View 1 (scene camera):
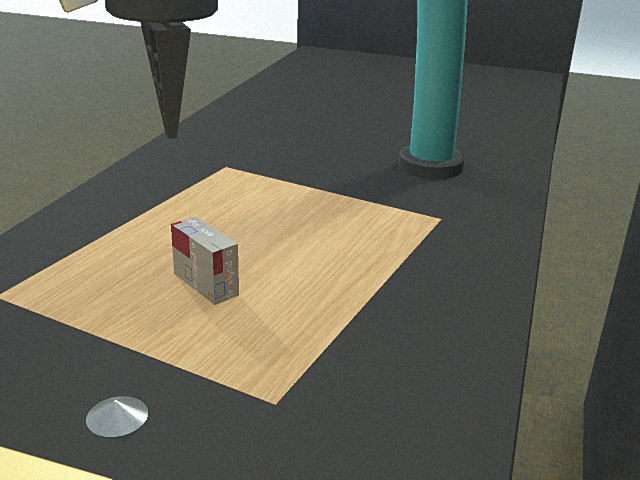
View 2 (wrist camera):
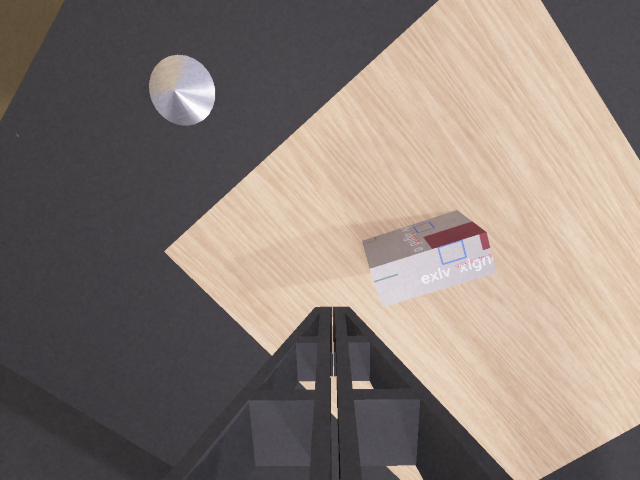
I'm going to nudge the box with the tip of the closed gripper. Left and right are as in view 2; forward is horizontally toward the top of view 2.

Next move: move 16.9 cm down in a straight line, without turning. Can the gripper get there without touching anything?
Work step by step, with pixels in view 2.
Path of the gripper's tip: [332, 316] to [330, 199]
Height above the table: 18.2 cm to 1.3 cm
Nothing is in the way.
Answer: Yes.
